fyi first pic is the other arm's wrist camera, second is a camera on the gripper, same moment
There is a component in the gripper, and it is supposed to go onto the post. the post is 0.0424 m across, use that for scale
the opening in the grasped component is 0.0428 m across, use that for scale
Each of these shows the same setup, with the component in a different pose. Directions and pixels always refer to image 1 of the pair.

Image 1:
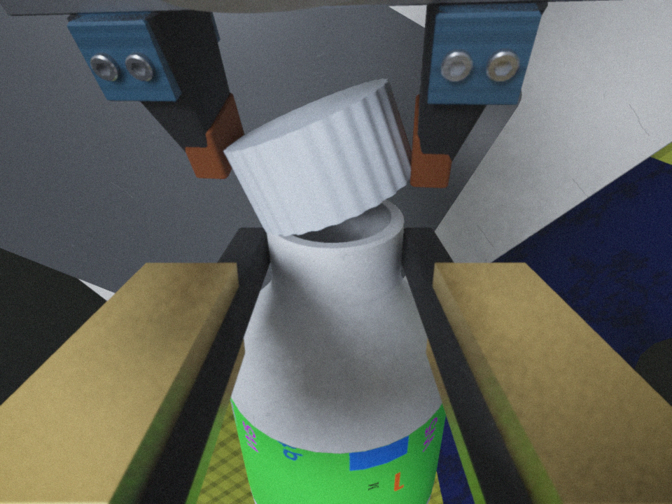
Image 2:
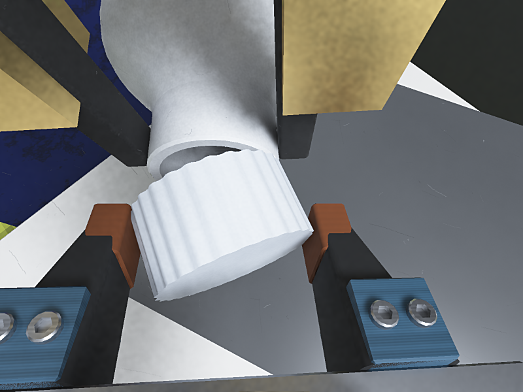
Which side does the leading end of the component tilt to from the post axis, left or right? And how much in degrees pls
right, 20°

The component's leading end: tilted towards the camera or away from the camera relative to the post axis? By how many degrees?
towards, 5°

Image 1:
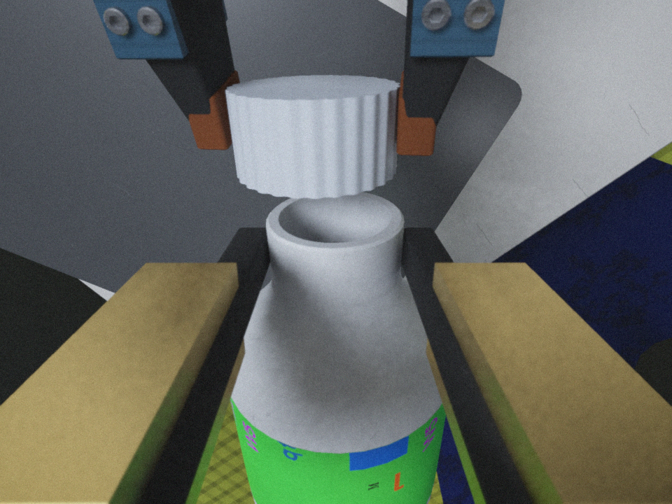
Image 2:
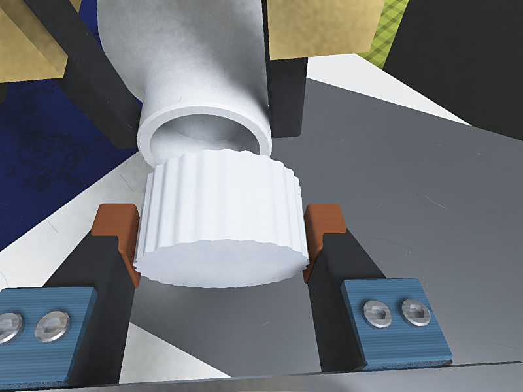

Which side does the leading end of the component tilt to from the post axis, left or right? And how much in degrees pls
0°

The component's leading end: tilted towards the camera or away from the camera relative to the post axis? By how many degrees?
towards, 1°
